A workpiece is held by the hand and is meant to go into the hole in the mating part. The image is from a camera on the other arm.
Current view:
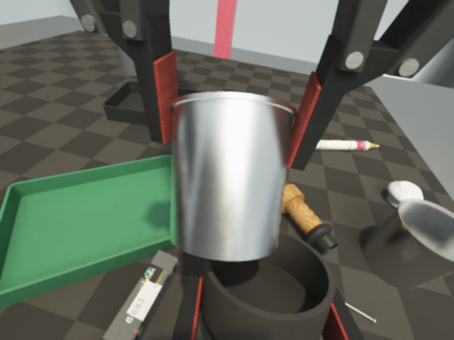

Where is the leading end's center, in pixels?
[223, 237]
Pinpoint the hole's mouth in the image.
[266, 259]
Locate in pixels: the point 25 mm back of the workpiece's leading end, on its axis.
[227, 188]
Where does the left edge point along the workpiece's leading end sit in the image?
[174, 230]
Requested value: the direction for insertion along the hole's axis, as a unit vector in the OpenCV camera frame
[-0.10, 0.95, 0.31]
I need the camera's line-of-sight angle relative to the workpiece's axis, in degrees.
70.9
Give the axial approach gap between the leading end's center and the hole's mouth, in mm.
8
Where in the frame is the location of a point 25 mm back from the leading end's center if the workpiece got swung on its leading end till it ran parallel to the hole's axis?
[228, 192]
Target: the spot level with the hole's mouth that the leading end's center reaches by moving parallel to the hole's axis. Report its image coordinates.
[222, 250]
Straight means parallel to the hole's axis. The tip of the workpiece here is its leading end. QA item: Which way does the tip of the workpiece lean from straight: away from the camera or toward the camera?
The tip leans 15.8° toward the camera.
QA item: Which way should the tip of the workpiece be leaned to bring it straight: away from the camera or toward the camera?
The tip should be leaned 15.8° away from the camera.
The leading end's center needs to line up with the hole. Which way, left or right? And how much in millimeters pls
23 mm right
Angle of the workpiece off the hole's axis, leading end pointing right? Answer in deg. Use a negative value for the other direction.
4.3
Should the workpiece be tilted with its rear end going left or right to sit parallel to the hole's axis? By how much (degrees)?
4.3° right
